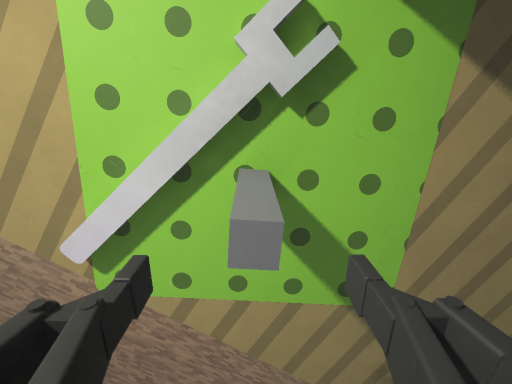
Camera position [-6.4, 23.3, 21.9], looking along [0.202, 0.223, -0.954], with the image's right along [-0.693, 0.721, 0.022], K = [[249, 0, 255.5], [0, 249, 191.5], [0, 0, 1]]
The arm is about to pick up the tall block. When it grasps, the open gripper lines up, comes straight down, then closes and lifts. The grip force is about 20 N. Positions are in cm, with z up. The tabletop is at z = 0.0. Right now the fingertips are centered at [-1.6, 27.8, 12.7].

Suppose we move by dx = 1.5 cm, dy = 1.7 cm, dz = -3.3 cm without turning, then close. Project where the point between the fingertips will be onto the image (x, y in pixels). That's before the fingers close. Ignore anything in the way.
[252, 271]

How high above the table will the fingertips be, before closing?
9.4 cm

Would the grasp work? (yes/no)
no

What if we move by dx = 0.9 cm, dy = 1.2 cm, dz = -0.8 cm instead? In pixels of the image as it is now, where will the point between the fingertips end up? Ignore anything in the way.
[255, 287]

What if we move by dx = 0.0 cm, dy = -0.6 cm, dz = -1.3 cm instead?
[241, 249]

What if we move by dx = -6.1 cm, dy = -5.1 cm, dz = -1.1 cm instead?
[261, 75]

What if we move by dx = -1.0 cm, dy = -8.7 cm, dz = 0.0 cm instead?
[87, 108]

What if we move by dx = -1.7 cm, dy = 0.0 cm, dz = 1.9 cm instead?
[284, 273]

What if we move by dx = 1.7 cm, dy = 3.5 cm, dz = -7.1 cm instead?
[268, 256]
